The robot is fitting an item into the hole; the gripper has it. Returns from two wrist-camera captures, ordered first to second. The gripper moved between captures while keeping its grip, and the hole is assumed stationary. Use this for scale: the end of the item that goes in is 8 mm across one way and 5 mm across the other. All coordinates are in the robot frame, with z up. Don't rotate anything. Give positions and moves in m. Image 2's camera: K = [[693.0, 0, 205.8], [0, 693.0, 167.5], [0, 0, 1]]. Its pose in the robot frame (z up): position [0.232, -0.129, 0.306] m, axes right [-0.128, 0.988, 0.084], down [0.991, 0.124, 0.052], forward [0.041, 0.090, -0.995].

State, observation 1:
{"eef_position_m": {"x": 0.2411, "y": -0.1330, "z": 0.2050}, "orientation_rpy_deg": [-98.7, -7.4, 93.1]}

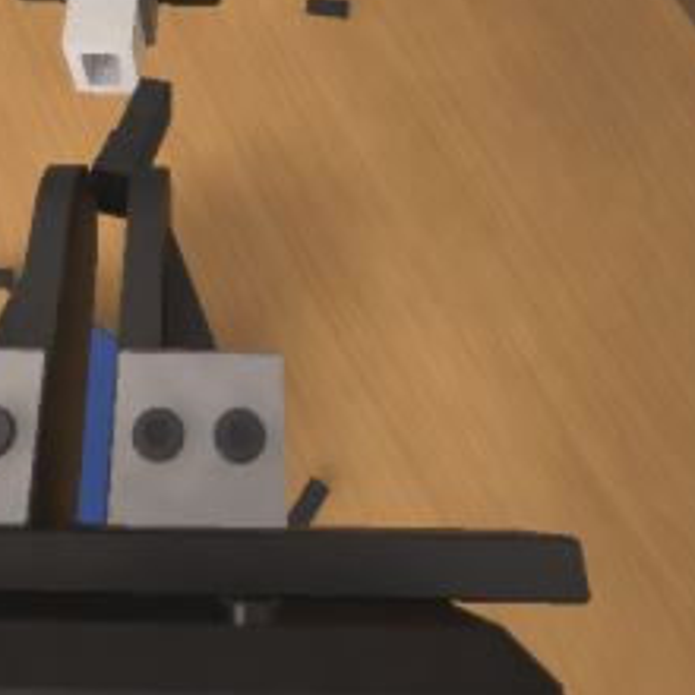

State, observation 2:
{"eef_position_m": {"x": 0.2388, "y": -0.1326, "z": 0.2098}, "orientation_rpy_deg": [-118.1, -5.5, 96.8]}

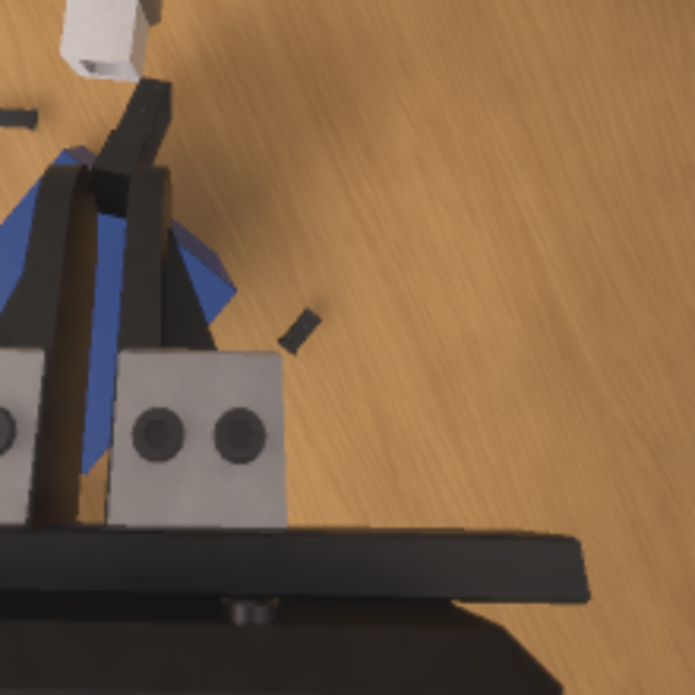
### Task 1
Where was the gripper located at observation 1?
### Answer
{"x": 0.2411, "y": -0.1330, "z": 0.2050}
